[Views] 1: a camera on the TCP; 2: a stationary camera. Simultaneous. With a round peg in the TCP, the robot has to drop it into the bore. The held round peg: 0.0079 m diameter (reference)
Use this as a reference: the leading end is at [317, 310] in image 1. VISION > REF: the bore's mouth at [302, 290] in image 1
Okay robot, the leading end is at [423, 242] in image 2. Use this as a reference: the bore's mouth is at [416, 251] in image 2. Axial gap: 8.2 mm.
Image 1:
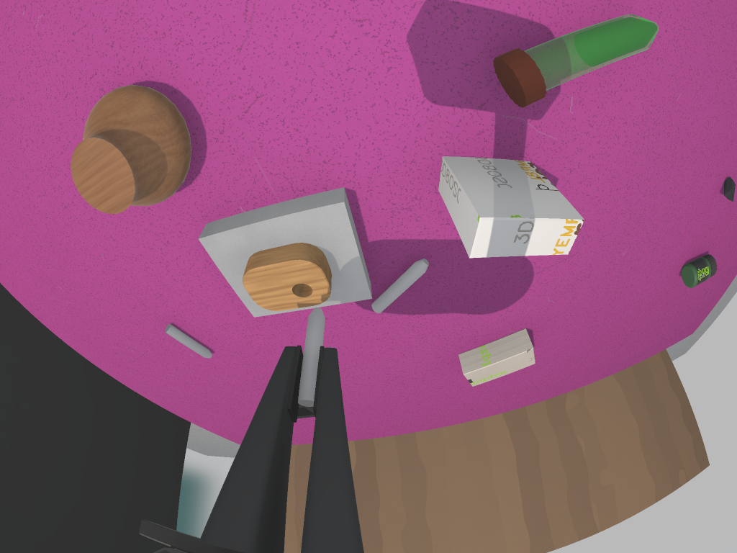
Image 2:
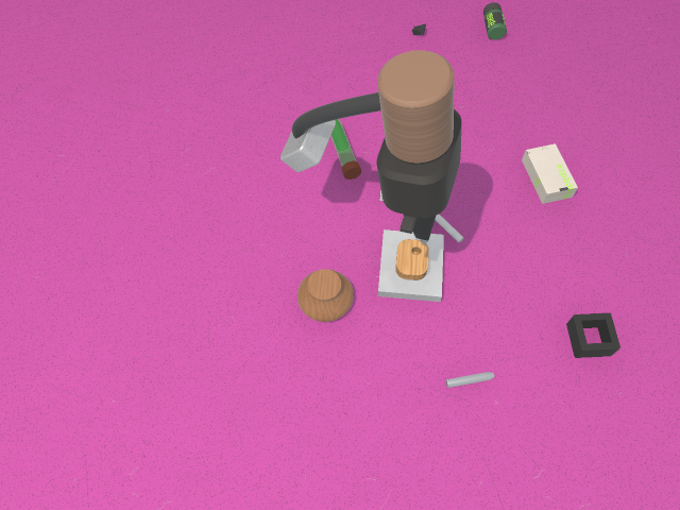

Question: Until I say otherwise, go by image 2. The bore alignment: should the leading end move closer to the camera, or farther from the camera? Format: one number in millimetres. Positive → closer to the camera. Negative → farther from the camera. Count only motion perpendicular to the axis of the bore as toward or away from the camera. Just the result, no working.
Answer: +7
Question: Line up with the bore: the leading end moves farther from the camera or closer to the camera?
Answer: closer
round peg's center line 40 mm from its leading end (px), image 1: [309, 388]
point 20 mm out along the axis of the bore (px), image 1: [298, 324]
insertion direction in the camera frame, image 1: [-0.04, -0.72, 0.69]
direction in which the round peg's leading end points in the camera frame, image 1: [0.01, -0.72, 0.69]
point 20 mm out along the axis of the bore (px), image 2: [418, 241]
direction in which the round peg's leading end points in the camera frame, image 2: [0.04, 0.43, 0.90]
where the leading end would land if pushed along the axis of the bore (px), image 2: [422, 246]
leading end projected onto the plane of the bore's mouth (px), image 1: [318, 297]
